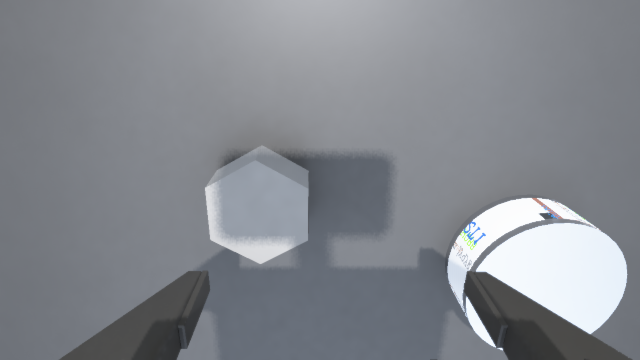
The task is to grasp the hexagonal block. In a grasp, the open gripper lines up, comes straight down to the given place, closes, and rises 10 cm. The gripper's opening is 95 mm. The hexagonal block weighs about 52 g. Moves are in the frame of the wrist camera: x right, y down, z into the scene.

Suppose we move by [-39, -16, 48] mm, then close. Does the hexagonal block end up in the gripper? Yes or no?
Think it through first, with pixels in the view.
Open fingertips: [159, 221] and [351, 222]
Their height above the table: 31 mm
Way in: clear.
Between the pads: nothing. They close 6 mm short of it.
Answer: No

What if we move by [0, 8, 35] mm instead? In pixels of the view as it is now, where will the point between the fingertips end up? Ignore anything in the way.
[334, 278]

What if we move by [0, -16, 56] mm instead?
[333, 220]
